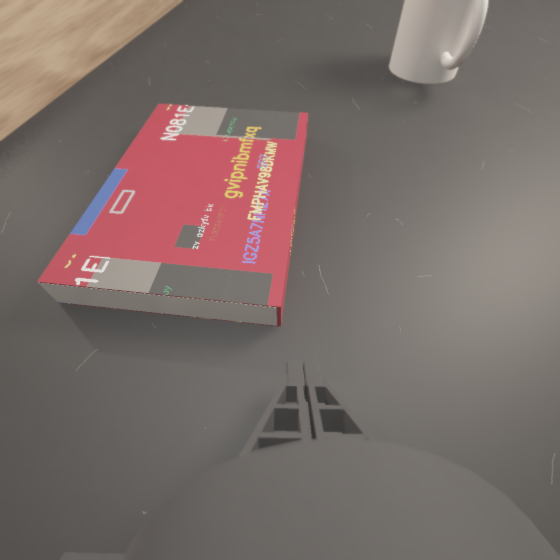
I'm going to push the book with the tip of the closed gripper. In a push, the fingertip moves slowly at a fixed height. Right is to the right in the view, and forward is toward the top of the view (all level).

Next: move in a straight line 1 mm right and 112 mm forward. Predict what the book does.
It slides along with almost no turn.

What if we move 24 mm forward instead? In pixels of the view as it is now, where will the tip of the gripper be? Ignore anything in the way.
[300, 323]

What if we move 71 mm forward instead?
[297, 252]

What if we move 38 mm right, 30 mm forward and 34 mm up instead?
[391, 274]
